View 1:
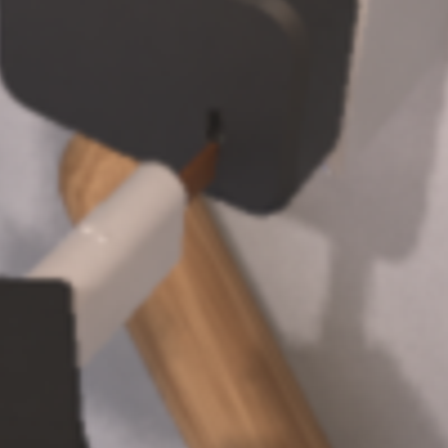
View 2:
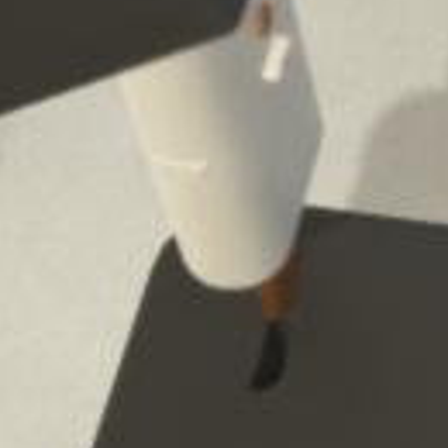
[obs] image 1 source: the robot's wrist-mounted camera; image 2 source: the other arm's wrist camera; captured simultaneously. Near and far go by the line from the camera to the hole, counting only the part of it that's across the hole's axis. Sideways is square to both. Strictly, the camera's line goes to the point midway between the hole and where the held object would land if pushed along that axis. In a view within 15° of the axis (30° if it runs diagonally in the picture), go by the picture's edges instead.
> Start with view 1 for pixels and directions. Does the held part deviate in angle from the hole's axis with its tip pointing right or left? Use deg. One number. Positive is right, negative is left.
0
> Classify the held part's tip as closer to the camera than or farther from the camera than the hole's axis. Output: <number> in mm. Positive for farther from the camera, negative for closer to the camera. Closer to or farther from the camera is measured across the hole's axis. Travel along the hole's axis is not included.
3
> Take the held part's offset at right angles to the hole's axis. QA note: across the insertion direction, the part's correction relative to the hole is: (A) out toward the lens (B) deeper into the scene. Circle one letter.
A
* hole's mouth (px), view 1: (213, 128)
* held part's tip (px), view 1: (212, 158)
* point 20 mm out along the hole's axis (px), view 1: (122, 220)
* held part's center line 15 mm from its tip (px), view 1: (146, 227)
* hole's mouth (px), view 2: (274, 349)
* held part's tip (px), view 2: (285, 288)
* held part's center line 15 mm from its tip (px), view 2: (248, 163)
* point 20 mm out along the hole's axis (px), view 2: (219, 181)
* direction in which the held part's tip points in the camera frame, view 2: [0.04, 0.62, 0.79]
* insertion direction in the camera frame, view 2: [0.04, 0.62, 0.79]
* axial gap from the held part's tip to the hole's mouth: 0 mm
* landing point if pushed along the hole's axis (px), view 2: (286, 290)
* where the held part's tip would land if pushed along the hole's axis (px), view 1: (213, 158)
